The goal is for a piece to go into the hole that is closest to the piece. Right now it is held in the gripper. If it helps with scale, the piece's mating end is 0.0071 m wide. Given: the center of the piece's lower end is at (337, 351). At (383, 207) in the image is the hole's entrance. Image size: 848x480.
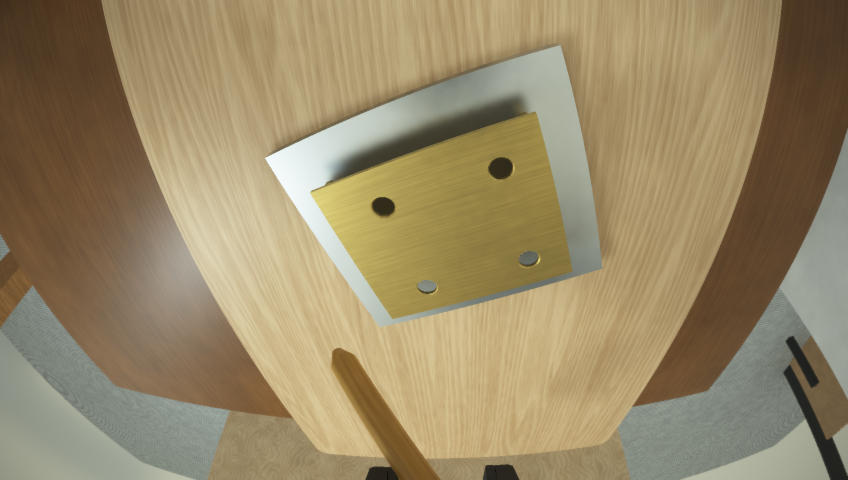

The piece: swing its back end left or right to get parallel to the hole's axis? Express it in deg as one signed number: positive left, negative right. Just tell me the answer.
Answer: 34
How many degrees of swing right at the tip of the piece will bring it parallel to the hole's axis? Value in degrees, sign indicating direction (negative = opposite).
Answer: 34
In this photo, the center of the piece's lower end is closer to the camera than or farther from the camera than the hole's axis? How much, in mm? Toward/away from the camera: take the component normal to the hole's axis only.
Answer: Closer, 2 mm
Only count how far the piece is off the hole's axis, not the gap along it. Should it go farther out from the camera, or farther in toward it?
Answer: Farther out from the camera, 2 mm.
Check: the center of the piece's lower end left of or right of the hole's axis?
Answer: Left
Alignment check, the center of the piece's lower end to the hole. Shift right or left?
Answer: Right
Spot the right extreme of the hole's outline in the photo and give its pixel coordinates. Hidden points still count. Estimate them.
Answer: (394, 210)
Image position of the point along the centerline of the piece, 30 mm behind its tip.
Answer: (395, 445)
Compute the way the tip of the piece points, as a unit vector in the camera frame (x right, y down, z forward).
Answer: [-0.54, -0.51, 0.66]
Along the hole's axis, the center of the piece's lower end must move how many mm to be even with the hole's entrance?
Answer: 73 mm
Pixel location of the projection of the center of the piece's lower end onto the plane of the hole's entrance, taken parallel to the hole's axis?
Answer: (374, 201)
